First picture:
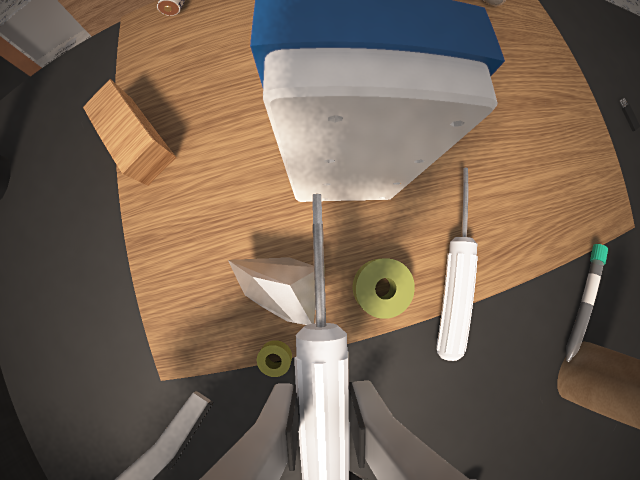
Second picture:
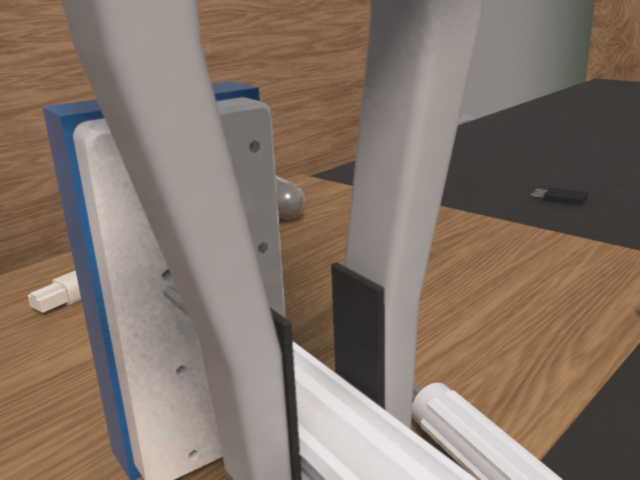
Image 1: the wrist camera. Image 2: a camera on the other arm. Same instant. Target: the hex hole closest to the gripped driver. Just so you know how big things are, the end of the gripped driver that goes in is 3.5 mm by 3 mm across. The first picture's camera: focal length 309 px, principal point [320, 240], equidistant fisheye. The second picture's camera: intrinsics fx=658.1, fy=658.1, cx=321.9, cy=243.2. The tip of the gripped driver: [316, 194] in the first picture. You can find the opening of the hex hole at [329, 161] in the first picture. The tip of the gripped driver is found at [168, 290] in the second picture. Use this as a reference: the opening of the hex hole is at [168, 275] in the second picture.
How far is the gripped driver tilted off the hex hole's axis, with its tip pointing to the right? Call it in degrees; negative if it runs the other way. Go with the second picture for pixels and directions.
0
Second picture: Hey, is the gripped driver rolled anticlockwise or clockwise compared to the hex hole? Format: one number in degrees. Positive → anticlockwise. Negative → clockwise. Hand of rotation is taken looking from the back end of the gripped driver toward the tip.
0
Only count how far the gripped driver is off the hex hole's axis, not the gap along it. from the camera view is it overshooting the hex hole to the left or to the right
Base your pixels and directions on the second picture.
to the left
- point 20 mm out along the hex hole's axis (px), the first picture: [332, 218]
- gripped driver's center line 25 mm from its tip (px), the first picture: [319, 270]
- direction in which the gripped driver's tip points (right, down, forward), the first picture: [-0.03, -1.00, 0.07]
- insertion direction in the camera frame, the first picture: [-0.03, -1.00, 0.07]
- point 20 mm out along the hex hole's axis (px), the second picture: [197, 299]
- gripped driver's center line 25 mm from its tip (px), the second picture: [207, 325]
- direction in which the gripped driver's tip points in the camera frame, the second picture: [-0.57, -0.29, 0.77]
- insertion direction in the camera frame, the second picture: [-0.57, -0.29, 0.77]
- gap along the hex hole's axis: 12.1 mm
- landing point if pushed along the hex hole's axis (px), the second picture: [151, 276]
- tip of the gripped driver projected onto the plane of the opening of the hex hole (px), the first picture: [315, 160]
